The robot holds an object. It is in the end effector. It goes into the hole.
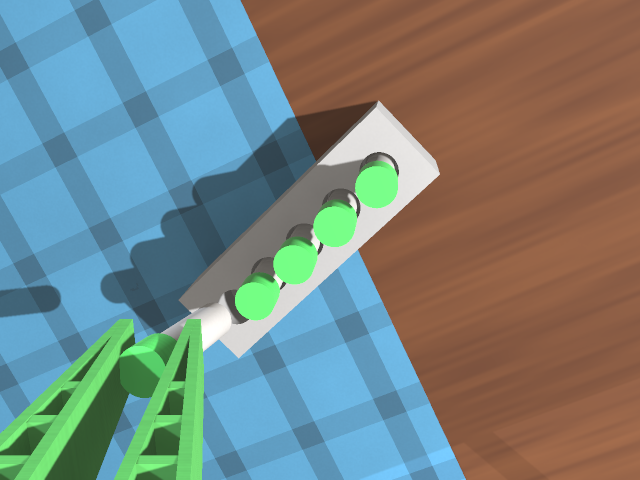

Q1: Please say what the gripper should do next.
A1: Tilt the object's rear end 6.6° right and 6.1° down in the image, pivoting on its tip. Move the object 3.0 mm left and 9.9 mm down in the image. Then guide it straight in.
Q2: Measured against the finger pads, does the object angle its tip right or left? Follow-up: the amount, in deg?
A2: 12.7° right
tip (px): (215, 318)
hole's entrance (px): (235, 307)
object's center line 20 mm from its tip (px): (183, 341)
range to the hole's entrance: 21.9 cm
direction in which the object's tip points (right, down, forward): [0.22, -0.15, 0.96]
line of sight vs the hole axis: 24.1°
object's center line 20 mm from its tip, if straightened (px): (194, 351)
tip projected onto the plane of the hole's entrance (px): (244, 275)
